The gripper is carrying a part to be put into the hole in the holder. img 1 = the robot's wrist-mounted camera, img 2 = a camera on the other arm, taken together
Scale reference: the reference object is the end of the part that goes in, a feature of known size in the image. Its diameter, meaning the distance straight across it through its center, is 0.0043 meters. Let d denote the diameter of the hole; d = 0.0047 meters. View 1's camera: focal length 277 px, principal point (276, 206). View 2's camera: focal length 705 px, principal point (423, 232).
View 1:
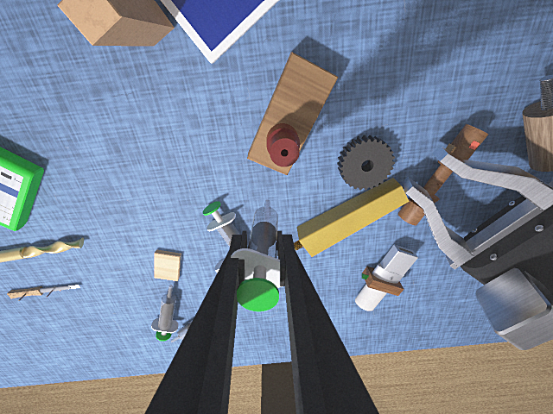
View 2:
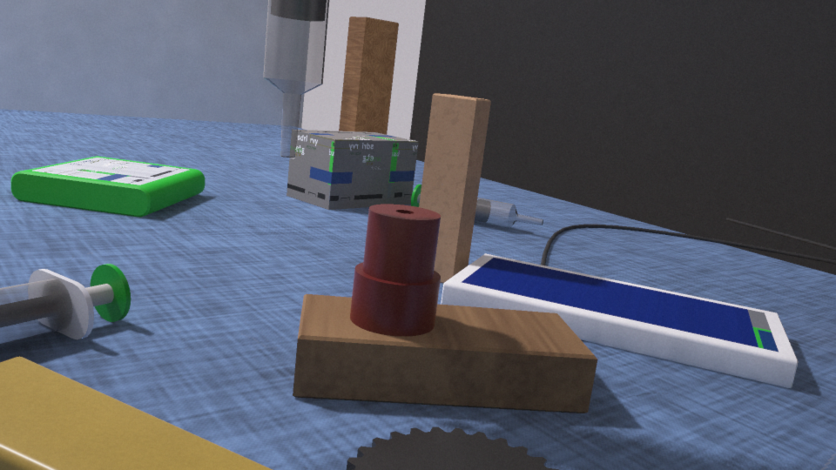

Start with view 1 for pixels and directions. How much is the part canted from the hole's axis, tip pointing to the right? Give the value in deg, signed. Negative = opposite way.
3
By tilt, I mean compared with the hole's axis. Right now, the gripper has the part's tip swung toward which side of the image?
Right
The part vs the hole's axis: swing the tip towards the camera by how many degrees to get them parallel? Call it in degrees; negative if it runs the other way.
1
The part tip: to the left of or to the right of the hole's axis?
Left
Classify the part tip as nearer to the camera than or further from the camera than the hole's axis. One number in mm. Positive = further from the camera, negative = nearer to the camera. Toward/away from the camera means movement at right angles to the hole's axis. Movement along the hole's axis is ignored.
27.5
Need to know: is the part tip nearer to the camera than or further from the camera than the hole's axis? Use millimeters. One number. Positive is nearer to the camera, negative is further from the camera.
-27.5
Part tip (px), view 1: (267, 202)
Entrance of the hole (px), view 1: (284, 153)
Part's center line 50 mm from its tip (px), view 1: (262, 252)
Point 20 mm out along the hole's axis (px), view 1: (286, 164)
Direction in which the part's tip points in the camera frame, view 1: [0.02, -0.49, 0.87]
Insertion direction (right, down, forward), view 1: [-0.03, -0.50, 0.87]
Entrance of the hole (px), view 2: (405, 211)
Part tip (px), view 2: (287, 156)
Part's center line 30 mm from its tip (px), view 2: (296, 29)
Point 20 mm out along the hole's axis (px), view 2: (414, 133)
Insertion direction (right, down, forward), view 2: [-0.12, 0.97, 0.22]
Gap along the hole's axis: 11.1 mm
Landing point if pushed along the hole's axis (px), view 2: (284, 201)
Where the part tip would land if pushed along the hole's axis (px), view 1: (267, 194)
